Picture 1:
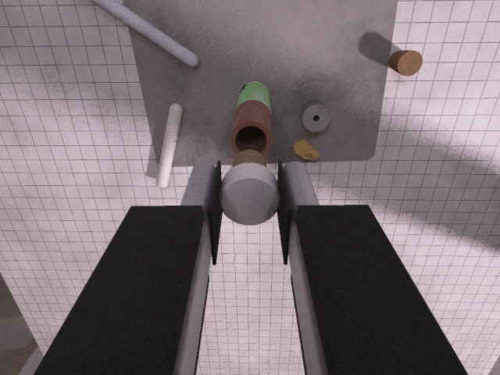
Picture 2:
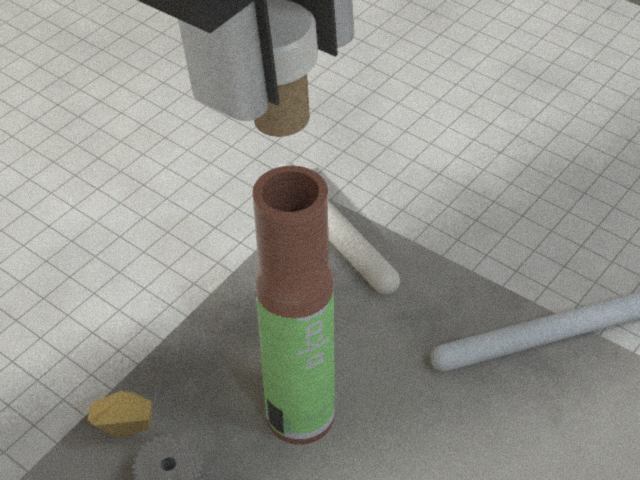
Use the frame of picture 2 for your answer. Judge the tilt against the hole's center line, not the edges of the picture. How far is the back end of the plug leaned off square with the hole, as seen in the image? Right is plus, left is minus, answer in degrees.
-3°
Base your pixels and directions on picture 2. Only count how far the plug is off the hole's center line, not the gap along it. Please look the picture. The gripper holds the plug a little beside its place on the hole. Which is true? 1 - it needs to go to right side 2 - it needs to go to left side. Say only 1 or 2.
1
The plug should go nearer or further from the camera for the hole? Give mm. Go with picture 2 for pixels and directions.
Nearer, 1.2 mm.
